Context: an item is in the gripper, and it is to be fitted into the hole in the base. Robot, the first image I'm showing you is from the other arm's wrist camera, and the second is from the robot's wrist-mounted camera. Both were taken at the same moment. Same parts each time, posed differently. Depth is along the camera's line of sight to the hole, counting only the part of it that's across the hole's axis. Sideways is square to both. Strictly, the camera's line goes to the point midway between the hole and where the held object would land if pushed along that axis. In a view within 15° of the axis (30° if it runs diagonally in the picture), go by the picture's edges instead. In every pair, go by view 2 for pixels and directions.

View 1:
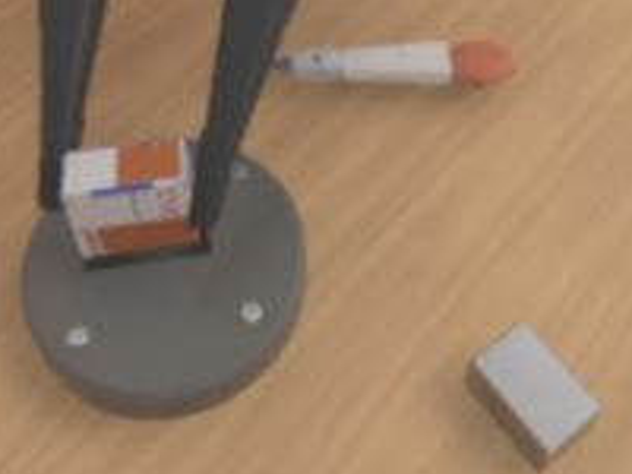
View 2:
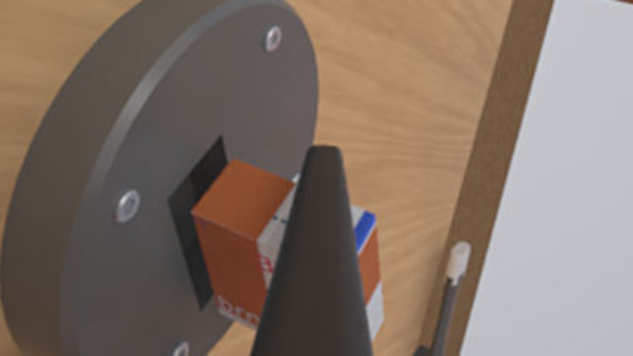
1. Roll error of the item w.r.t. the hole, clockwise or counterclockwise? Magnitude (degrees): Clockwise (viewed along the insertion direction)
0°
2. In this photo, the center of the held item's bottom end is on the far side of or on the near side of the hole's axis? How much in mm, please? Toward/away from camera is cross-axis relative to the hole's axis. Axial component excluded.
0.7 mm to the far side
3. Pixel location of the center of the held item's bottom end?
[224, 236]
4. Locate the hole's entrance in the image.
[211, 225]
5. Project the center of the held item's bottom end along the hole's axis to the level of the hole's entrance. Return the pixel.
[210, 230]

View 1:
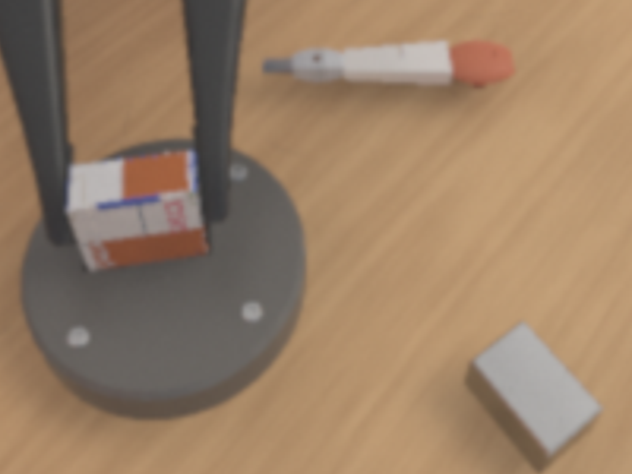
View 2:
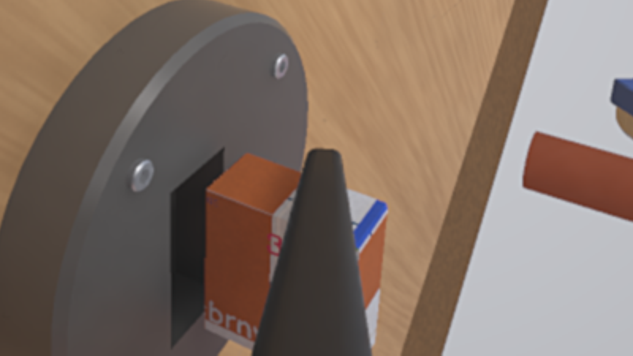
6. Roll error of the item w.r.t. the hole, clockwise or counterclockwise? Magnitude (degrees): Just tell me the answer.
0°
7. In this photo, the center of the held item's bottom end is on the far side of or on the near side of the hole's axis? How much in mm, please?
2.0 mm to the far side
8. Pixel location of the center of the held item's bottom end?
[223, 239]
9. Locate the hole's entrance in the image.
[197, 246]
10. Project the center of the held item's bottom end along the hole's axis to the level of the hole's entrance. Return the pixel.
[209, 233]

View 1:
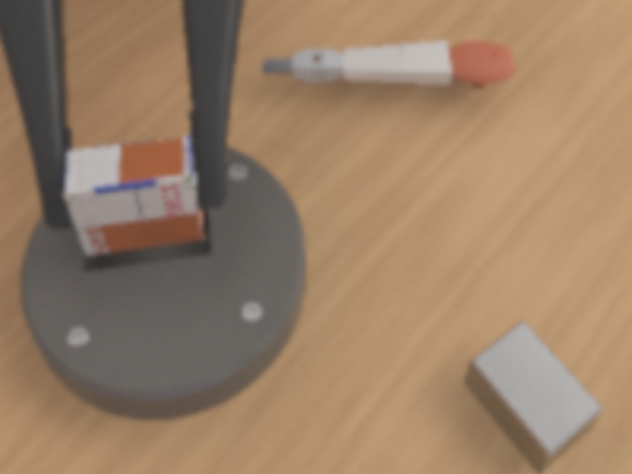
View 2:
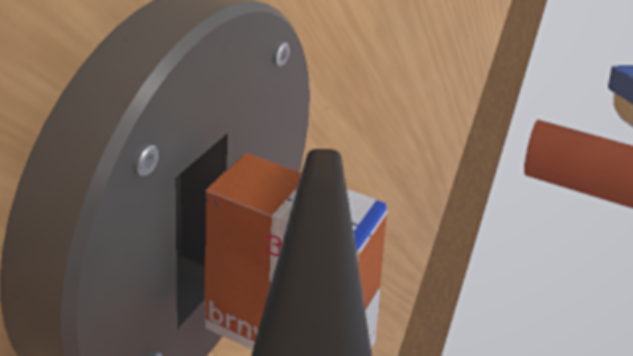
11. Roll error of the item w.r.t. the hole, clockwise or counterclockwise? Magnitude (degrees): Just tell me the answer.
0°
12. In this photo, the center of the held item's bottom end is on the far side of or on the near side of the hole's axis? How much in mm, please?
0.0 mm
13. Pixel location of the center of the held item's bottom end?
[223, 239]
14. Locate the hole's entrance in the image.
[202, 230]
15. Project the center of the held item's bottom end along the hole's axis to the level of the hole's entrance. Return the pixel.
[202, 230]

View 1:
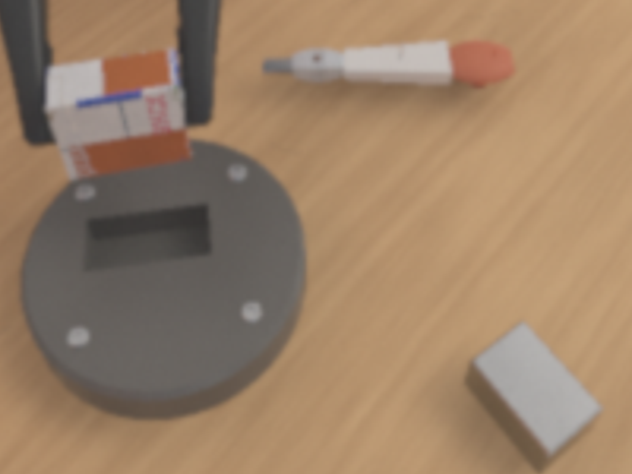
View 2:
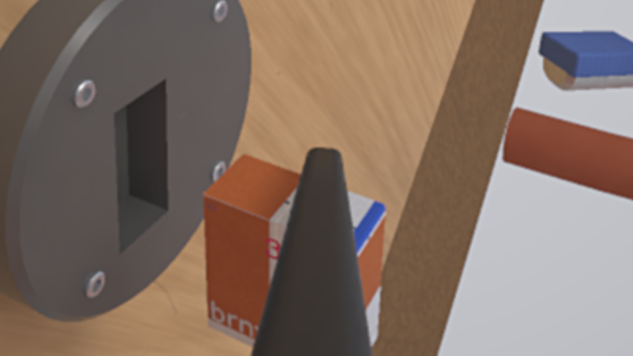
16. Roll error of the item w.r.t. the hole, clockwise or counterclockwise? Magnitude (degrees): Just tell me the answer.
3° counterclockwise
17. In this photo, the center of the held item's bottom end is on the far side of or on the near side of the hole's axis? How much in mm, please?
6.1 mm to the near side
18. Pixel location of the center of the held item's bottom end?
[223, 239]
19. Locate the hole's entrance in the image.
[143, 165]
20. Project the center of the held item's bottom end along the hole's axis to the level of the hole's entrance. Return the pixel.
[111, 192]

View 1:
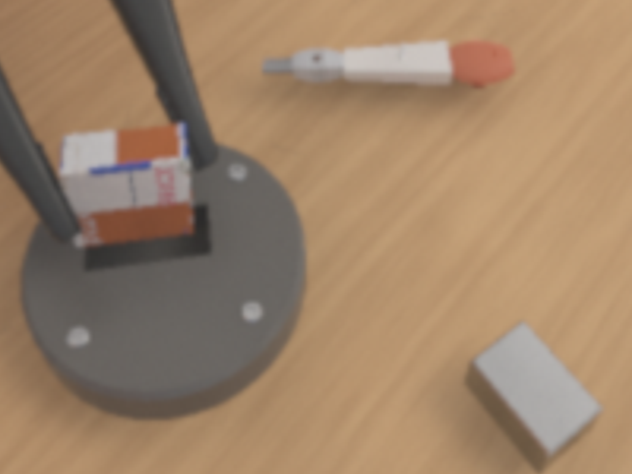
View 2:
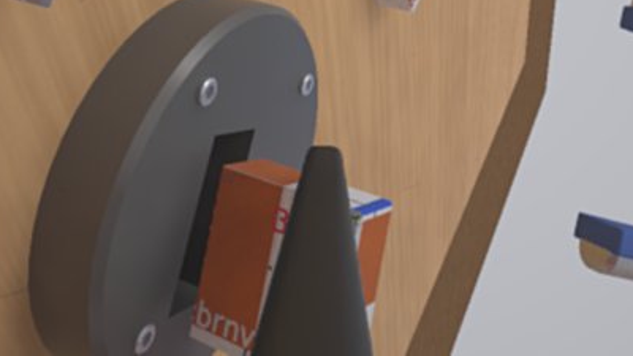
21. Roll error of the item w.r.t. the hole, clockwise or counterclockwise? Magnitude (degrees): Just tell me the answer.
1° counterclockwise
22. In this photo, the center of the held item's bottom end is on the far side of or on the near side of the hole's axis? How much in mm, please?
1.0 mm to the near side
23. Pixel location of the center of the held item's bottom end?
[225, 242]
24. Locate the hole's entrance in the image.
[214, 218]
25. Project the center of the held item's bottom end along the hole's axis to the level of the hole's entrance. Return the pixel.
[204, 233]
